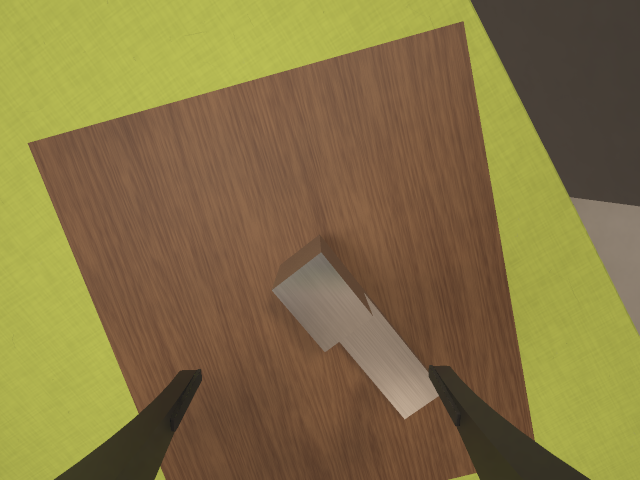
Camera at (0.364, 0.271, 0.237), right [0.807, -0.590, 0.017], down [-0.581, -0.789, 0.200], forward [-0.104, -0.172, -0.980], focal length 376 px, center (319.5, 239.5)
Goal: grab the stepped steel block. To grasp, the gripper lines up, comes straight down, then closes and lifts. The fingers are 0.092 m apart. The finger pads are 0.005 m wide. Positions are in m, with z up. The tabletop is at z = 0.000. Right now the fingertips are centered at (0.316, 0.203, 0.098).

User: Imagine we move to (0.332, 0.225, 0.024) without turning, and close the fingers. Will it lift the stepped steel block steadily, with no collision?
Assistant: No

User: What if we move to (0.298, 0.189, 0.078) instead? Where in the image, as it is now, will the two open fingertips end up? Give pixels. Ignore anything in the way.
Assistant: (204, 393) and (400, 389)

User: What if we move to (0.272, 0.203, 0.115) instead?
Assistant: (96, 464) and (343, 459)

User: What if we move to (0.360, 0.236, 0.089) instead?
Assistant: (241, 241) and (469, 238)
